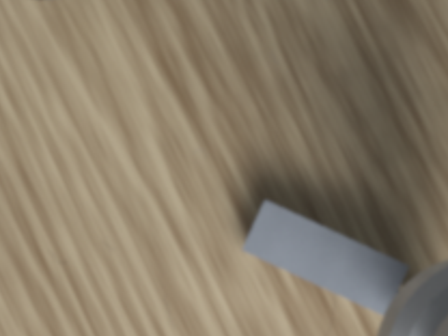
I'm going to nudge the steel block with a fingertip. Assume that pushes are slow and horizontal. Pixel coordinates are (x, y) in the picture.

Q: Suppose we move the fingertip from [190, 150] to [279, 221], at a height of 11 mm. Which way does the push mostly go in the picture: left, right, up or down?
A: right

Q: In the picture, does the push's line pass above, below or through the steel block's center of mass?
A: Through it

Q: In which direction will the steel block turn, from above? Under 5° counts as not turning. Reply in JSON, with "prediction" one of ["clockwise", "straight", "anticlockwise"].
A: {"prediction": "straight"}
